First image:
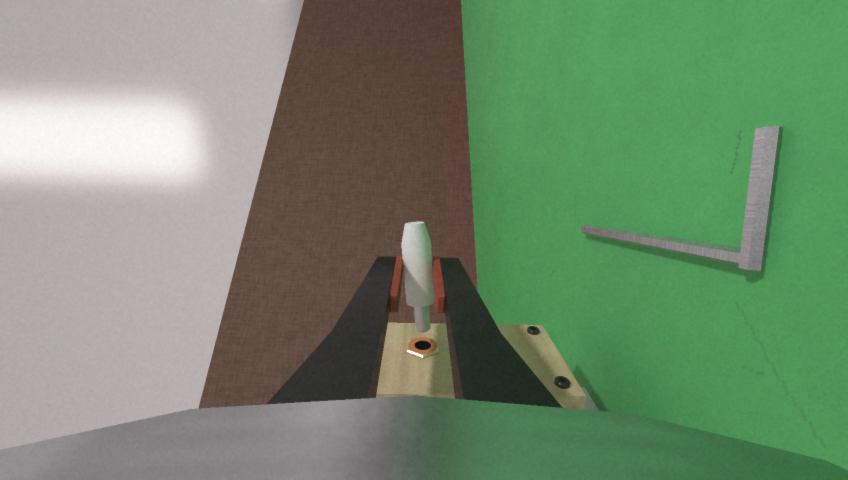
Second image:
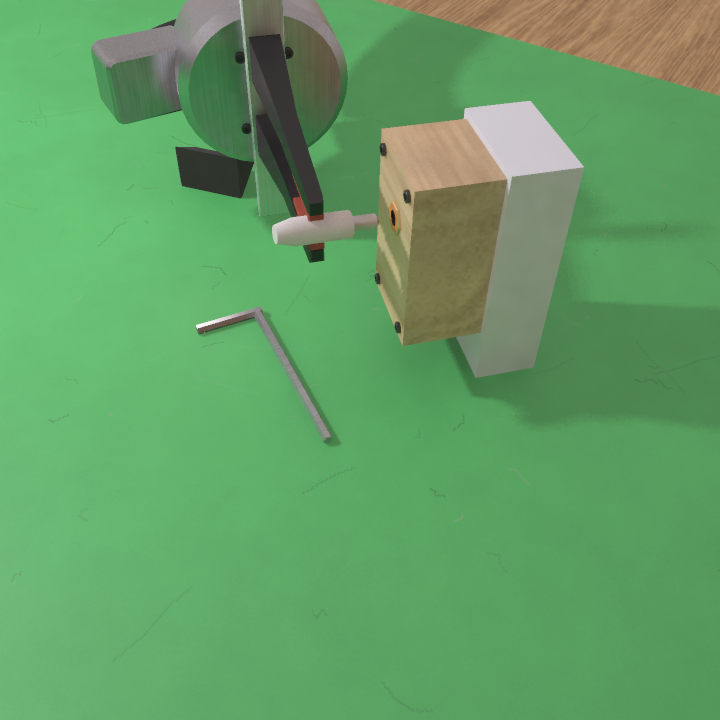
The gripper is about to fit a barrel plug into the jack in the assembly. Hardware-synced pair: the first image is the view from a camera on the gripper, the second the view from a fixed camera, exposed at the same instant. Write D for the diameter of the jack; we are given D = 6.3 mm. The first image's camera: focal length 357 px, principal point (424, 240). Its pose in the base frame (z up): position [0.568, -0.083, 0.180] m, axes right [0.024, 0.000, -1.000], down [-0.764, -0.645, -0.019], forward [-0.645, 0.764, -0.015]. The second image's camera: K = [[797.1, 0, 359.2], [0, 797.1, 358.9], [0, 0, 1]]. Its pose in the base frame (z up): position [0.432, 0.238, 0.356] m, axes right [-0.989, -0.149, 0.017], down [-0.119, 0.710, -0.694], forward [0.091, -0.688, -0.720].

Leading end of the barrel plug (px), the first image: (423, 330)
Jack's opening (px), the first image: (422, 345)
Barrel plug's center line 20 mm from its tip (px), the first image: (418, 277)
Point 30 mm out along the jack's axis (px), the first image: (424, 270)
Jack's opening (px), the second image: (393, 218)
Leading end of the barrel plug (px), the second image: (376, 220)
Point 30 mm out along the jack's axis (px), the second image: (314, 228)
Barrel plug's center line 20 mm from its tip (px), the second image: (326, 227)
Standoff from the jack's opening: 6.4 mm
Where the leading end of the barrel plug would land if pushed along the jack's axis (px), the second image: (393, 218)
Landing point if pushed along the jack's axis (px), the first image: (422, 345)
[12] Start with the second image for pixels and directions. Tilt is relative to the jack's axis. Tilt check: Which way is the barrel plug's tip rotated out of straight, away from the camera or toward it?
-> The tip is rotated 9° away from the camera.
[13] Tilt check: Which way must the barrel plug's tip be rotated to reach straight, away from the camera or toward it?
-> The tip must be rotated 9° toward the camera.
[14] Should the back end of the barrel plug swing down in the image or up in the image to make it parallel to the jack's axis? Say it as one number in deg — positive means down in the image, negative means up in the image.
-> 0
